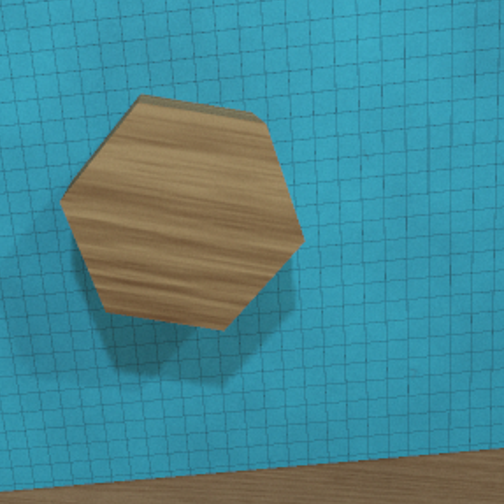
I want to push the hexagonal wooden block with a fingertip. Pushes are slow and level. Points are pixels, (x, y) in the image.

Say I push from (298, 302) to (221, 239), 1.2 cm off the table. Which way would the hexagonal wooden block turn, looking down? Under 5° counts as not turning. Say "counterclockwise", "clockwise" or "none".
none
